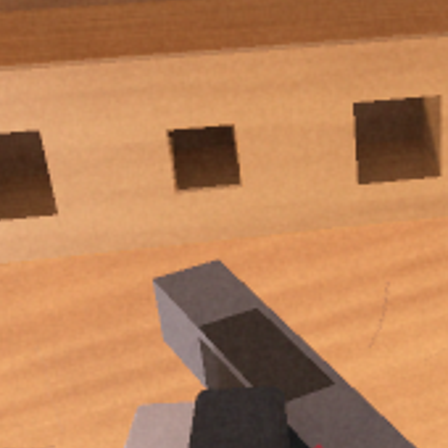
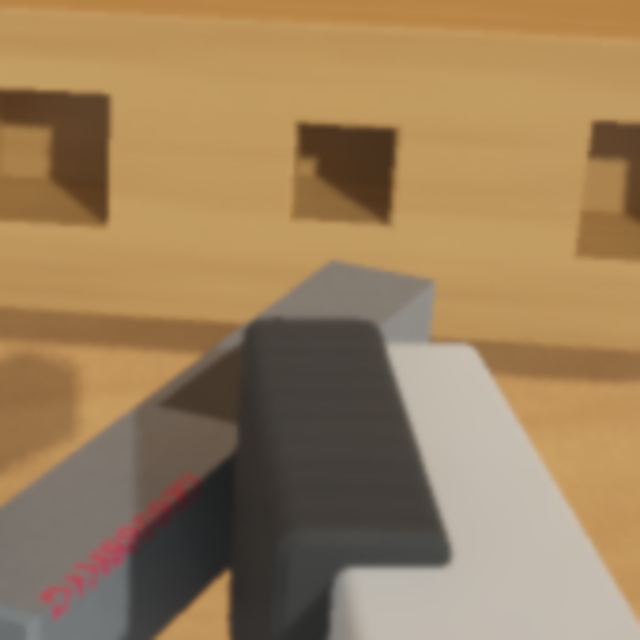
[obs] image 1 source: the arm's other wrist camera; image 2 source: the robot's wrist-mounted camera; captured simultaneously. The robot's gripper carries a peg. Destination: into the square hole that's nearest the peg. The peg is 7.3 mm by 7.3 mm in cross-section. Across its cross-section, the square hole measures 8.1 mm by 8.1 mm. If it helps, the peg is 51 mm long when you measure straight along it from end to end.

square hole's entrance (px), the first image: [205, 158]
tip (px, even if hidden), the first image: [189, 297]
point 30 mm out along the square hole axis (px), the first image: [222, 275]
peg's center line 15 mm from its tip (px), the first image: [252, 363]
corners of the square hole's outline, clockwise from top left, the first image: [168, 131], [234, 125], [241, 185], [177, 191]
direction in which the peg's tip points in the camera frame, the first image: [-0.56, -0.49, 0.67]
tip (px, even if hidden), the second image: [381, 319]
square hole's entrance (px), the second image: [342, 175]
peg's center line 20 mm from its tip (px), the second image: [252, 427]
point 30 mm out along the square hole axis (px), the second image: [327, 306]
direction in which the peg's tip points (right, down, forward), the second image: [0.49, -0.39, 0.78]
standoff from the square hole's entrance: 33 mm
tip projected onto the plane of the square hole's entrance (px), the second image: [389, 173]
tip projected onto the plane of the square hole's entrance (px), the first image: [176, 164]

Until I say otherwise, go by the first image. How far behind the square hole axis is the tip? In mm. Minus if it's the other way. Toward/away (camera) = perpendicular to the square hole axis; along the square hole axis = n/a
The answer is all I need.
1

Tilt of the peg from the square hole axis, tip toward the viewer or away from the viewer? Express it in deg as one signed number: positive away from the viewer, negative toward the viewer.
1

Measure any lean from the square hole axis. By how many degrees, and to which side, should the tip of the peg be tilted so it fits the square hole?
21° to the right

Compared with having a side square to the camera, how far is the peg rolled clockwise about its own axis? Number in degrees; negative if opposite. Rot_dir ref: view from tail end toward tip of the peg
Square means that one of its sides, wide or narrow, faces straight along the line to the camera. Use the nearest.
30

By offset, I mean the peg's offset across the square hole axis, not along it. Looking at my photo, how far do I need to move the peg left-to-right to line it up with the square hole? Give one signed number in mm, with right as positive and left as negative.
+4 mm
